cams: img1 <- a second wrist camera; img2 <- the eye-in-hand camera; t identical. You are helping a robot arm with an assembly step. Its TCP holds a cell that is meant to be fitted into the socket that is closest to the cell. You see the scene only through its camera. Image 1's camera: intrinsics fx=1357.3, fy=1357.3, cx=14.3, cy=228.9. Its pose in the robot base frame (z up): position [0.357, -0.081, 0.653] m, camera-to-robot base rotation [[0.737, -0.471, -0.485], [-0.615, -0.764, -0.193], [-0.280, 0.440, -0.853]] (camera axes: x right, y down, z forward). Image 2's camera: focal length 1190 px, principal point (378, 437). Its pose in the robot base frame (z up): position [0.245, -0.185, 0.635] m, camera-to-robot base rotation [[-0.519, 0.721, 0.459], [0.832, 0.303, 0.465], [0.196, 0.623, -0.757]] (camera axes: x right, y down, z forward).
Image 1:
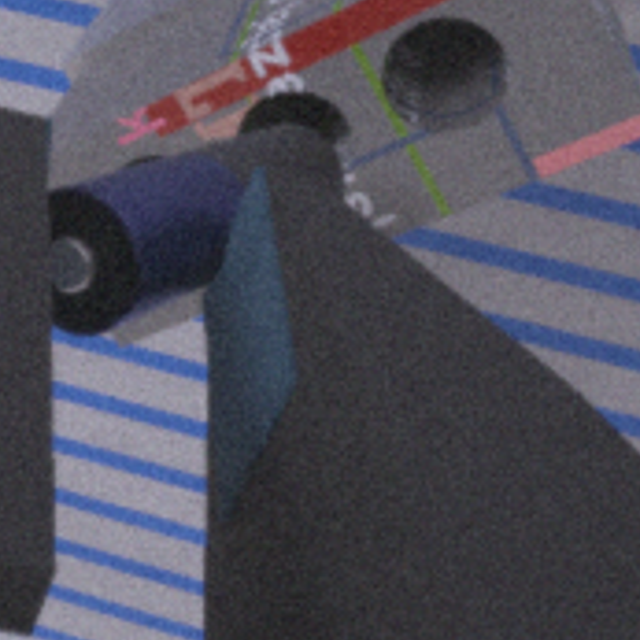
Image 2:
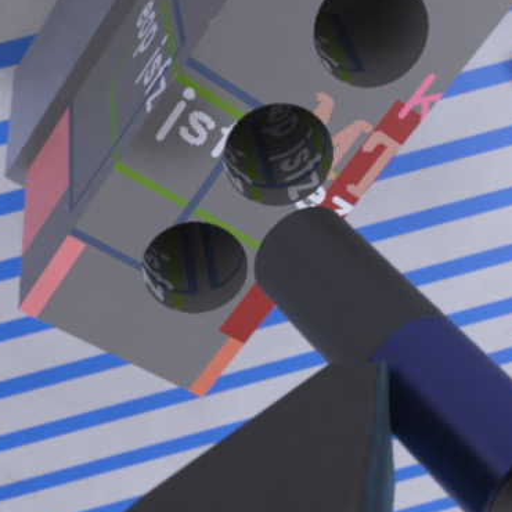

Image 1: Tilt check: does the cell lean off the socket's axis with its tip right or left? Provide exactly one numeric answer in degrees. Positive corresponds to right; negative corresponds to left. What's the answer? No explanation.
20
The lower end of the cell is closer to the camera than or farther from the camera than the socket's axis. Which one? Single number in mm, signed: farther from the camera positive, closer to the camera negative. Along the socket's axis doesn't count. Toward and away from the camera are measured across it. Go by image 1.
-3.9
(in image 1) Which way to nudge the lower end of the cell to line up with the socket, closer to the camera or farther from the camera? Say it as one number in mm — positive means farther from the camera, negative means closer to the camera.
3.9
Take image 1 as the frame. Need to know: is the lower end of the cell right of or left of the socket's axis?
Right
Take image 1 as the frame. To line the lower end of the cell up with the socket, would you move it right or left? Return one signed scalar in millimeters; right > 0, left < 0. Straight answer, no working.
-0.8
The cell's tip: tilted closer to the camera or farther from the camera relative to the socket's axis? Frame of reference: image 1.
Farther
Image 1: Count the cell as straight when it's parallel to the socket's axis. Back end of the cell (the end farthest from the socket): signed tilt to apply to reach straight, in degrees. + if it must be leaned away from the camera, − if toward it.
10°
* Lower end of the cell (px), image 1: (290, 181)
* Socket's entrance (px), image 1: (294, 144)
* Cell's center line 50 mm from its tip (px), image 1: (73, 263)
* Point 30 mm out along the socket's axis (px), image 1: (267, 242)
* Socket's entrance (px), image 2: (278, 156)
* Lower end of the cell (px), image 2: (300, 252)
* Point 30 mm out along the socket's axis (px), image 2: (311, 264)
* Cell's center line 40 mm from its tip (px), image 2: (481, 437)
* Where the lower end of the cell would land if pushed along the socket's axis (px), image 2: (279, 181)
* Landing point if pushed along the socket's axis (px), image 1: (306, 120)
